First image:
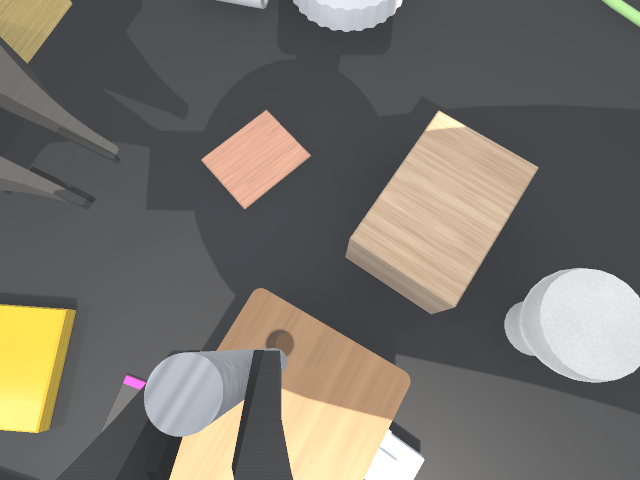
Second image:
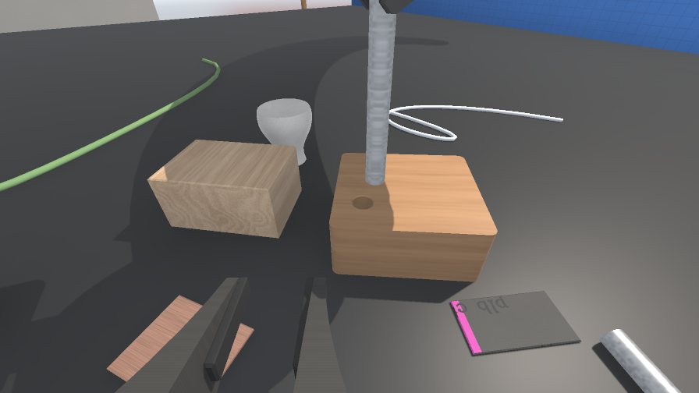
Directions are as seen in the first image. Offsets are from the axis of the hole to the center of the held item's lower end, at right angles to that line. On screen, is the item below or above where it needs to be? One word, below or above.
below
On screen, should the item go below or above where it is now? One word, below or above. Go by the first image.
above
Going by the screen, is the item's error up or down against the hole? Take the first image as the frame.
The error is down on the screen.
